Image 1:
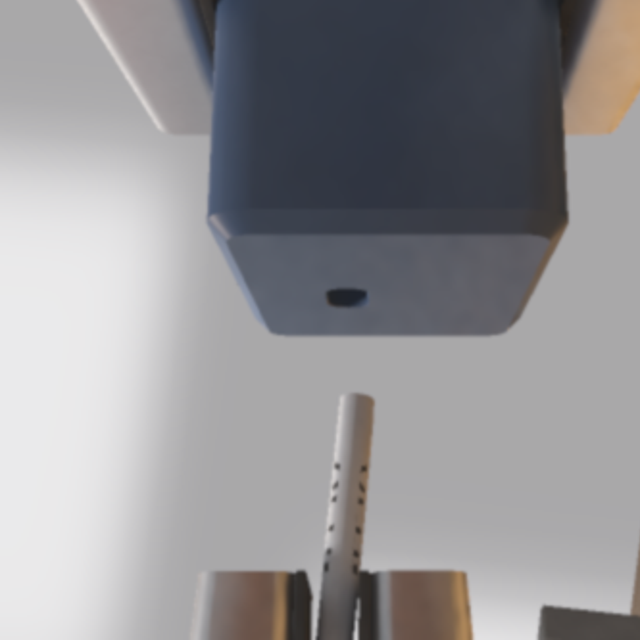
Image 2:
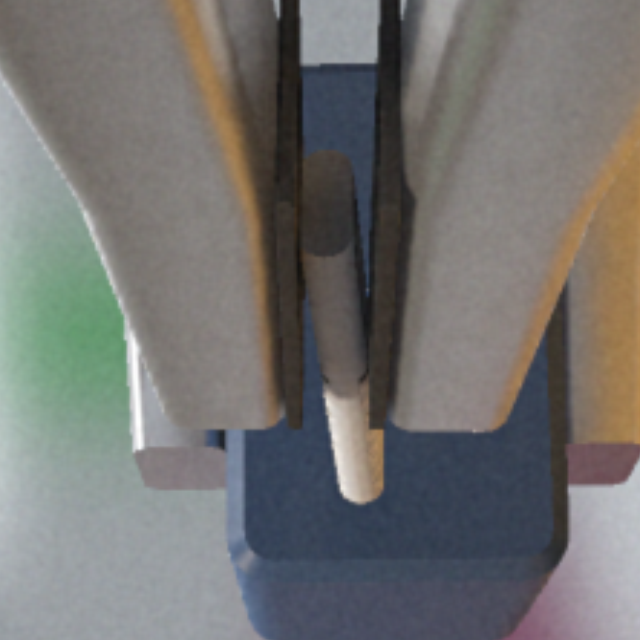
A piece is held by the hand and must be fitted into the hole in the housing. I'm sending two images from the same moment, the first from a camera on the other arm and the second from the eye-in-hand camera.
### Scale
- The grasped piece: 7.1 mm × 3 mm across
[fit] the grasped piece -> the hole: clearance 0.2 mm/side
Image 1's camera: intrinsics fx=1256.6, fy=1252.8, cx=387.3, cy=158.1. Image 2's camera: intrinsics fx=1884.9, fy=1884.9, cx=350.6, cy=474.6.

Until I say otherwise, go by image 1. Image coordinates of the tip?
x=357, y=408
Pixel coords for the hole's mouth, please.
x=347, y=298
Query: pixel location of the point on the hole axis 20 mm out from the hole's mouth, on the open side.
x=344, y=555
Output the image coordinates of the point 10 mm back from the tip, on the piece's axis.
x=346, y=521
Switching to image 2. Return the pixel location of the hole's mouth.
x=350, y=330
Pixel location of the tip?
x=361, y=455
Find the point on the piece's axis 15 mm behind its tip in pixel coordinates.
x=345, y=339
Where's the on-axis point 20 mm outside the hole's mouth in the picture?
x=352, y=233
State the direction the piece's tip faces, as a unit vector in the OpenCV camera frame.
[0.07, 0.46, 0.88]
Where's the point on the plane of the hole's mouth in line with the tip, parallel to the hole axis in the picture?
x=360, y=480
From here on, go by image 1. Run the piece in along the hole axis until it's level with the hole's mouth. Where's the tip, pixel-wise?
x=358, y=324
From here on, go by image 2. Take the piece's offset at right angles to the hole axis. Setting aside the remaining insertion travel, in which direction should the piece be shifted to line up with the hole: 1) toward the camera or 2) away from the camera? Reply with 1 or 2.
2
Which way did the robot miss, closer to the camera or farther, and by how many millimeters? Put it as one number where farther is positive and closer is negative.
-11.2 mm
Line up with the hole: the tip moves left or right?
Left
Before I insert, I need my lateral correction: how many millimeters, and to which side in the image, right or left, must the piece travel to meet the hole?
1.2 mm, left
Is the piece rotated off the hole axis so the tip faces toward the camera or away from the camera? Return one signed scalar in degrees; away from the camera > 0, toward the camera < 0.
-14
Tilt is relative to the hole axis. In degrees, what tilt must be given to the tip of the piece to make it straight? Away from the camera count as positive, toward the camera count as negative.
+14°
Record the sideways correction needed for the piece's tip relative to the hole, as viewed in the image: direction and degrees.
Left, 5°
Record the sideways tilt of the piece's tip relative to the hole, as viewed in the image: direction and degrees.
Right, 5°
